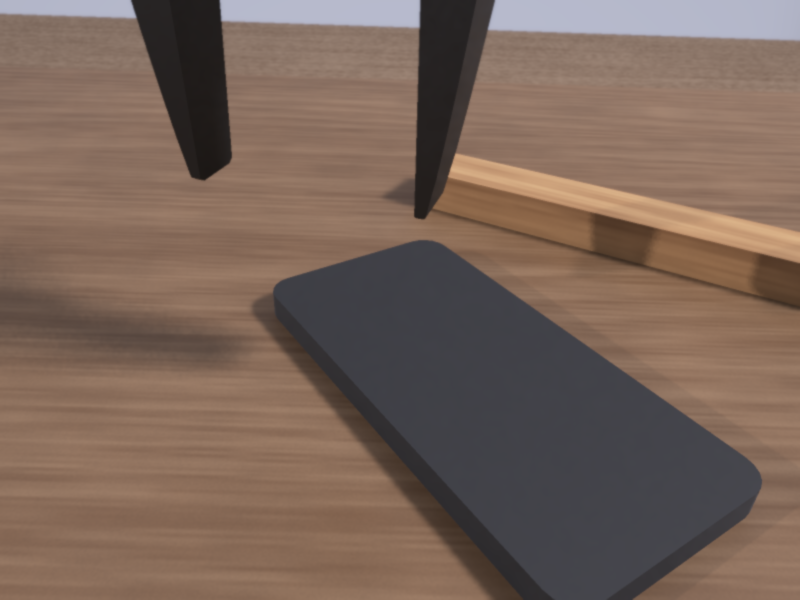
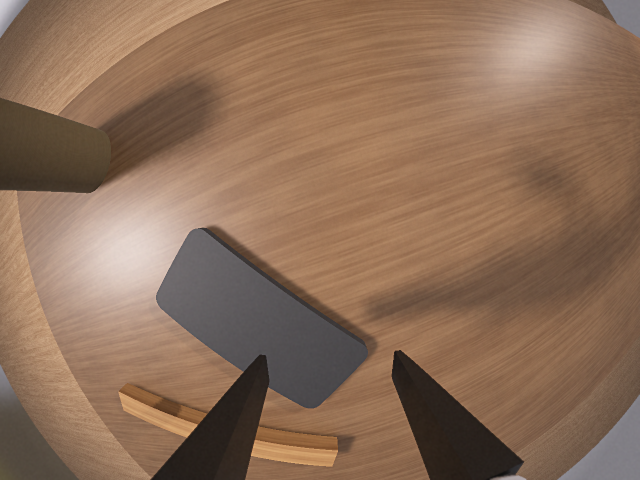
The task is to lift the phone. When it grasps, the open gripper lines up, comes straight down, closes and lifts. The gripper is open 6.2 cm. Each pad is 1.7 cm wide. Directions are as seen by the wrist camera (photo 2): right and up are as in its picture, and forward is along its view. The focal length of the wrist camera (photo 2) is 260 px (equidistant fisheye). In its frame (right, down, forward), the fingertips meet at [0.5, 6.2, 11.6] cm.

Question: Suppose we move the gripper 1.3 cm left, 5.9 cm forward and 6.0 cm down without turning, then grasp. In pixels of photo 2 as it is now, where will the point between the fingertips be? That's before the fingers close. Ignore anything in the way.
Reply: [309, 399]

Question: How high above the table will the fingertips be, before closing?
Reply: 0.8 cm

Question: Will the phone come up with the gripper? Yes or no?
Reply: No

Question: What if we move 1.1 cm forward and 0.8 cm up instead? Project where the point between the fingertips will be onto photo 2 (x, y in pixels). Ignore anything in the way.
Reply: [330, 344]
